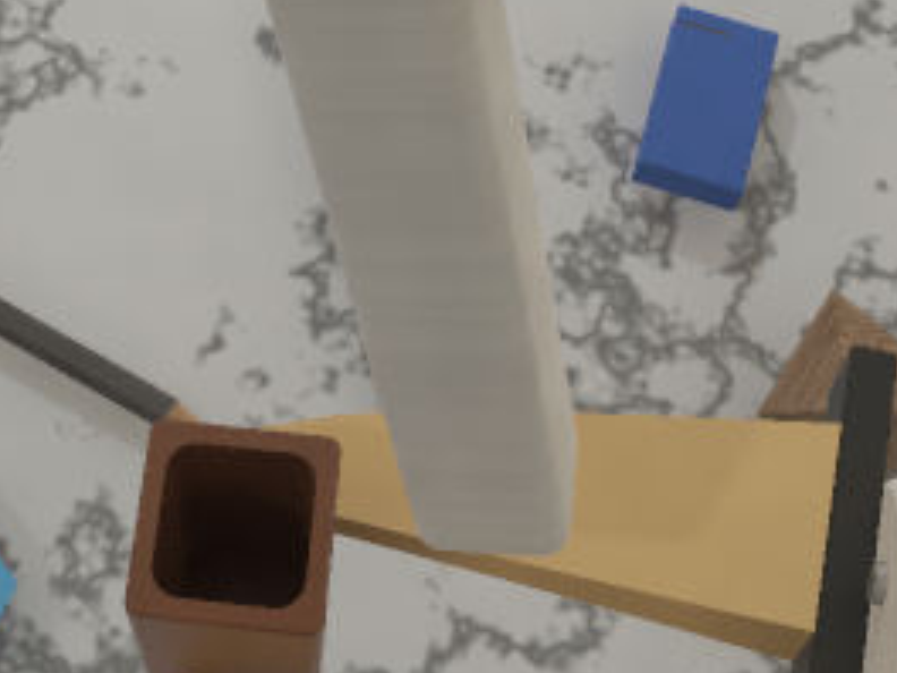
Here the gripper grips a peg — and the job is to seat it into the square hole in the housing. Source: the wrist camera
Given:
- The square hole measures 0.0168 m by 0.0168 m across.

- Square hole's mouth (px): (234, 523)
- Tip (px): (497, 483)
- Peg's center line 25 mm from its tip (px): (467, 348)
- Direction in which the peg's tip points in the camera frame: [0.18, 0.73, 0.66]
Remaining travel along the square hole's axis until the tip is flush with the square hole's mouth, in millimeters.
Hard to tell when looking along the axis: probably 0 to 16 mm. A look from the side would settle it.
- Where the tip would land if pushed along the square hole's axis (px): (493, 494)
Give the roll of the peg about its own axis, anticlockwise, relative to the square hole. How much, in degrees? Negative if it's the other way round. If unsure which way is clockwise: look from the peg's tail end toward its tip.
-3
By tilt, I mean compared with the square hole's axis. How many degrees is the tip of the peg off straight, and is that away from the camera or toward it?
14°, toward the camera
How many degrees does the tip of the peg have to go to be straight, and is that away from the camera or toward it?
14°, away from the camera
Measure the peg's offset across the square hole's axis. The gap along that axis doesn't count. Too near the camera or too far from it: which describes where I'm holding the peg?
Too far from it.
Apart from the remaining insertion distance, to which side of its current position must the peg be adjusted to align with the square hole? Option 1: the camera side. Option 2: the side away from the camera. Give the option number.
1
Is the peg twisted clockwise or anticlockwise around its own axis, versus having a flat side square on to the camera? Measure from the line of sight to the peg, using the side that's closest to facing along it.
Clockwise
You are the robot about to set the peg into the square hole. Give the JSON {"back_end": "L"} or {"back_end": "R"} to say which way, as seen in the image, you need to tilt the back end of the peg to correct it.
{"back_end": "R"}
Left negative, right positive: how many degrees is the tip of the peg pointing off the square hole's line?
14°
